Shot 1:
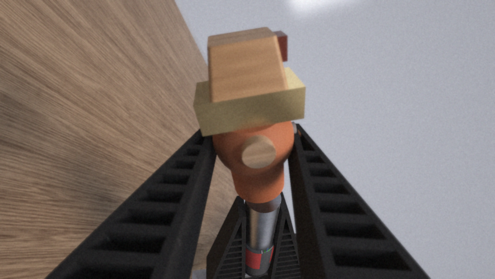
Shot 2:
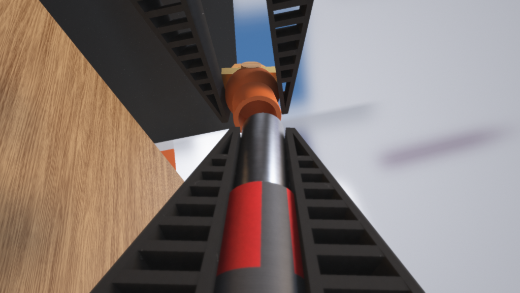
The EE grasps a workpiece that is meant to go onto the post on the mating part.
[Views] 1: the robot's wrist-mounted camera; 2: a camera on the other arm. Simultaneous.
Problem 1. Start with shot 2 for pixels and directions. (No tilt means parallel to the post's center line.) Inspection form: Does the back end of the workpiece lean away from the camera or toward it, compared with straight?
The back end leans 1.9° away from the camera.
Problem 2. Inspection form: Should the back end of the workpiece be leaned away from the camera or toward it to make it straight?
The back end should be leaned 1.9° toward the camera.
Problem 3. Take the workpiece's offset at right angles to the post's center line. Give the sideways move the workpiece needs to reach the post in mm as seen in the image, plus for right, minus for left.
+3.0 mm
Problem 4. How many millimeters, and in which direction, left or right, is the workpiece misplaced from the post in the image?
3.0 mm, left
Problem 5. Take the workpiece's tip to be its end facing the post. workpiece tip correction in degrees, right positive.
-8.2
